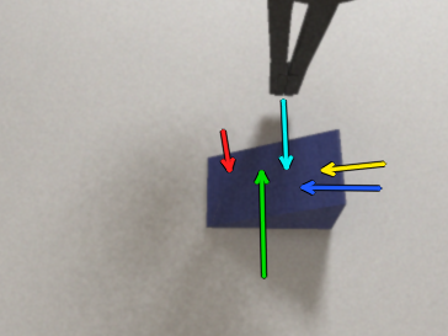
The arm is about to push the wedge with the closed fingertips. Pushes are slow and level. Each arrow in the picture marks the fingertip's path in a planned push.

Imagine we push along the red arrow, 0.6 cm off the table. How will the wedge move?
It slides, and turns counterclockwise by about 15° (seen from above).
